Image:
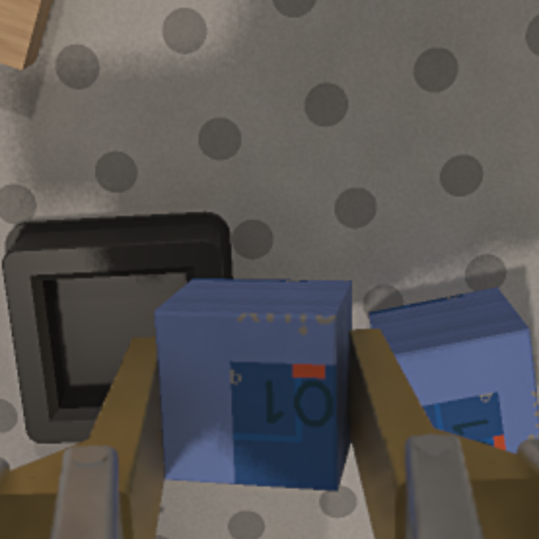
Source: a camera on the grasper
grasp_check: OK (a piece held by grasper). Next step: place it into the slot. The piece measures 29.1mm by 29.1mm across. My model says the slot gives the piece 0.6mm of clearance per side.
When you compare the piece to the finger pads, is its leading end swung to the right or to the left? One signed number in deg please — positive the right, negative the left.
12

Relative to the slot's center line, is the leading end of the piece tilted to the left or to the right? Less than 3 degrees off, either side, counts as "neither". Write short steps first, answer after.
Leading end at (273, 355)
20 mm back along its center line: (251, 391)
If it were straight, that would be at (279, 405)
The difference has a component of 28.7 px to the left
At about 6.07 px/mm, that's 28.7 / 6.07 = 4.7 mm
Its rear end leans asin(4.7 / 20) = 14° that way, so its leading end points to the right
Answer: Right

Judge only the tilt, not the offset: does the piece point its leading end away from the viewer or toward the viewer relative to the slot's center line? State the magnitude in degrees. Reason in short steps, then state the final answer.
Leading end at (273, 355)
20 mm back along its center line: (251, 391)
If it were straight, that would be at (279, 405)
The difference has a component of 9.9 px toward the viewer
At about 5.48 px/mm, that's 9.9 / 5.48 = 1.8 mm
Its rear end leans asin(1.8 / 20) = 5° that way, so its leading end points away from the viewer
Answer: Away, 5 degrees

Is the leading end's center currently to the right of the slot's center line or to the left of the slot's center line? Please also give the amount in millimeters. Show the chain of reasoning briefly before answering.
Leading end at (273, 355), slot at (119, 346)
Gap along the axis ≈ 25.2 mm
Pushed straight in, it lands at (268, 305)
Its miss has a component of 144.4 px to the right
Scale that way ≈ 4.73 px/mm
Offset = 144.4 / 4.73 = 30.5 mm
Answer: Right, 30.5 mm

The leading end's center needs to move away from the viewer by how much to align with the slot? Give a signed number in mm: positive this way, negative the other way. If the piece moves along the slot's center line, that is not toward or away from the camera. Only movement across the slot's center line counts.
12.4

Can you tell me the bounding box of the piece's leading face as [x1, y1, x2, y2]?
[197, 280, 350, 431]

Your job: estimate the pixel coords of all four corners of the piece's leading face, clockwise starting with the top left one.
(197, 280), (349, 282), (350, 431), (203, 423)

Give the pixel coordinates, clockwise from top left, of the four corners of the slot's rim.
(40, 283), (185, 275), (195, 406), (57, 413)

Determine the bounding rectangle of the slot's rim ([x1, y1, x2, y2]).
[40, 275, 195, 413]

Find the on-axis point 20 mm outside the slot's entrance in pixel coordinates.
(108, 388)

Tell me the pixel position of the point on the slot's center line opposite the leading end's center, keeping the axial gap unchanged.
(105, 400)

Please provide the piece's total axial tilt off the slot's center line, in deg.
15 degrees
